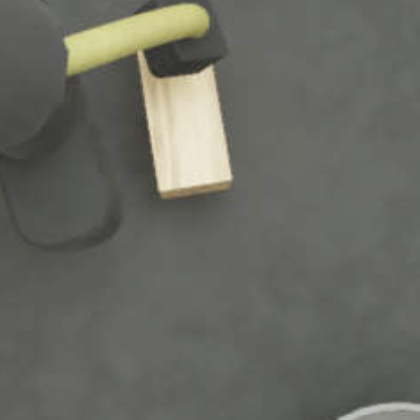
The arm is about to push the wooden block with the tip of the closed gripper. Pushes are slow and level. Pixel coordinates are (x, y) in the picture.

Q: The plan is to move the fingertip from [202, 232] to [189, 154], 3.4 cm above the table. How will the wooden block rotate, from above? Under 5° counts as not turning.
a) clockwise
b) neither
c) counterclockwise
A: b
